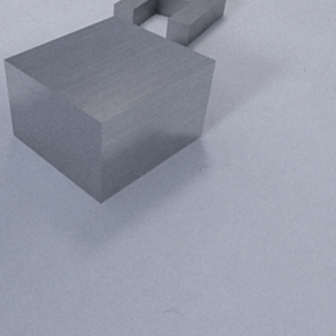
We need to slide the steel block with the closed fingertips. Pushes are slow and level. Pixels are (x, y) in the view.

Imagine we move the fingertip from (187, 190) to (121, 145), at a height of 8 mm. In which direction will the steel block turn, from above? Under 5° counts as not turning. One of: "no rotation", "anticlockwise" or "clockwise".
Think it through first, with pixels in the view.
In the view, it goes mostly left.
The center of mass is at (108, 100). Projected to the push's height, it's at (107, 121).
The push's line passes below the center of mass.
Pushing left, below the center of mass, turns it clockwise.
Answer: clockwise
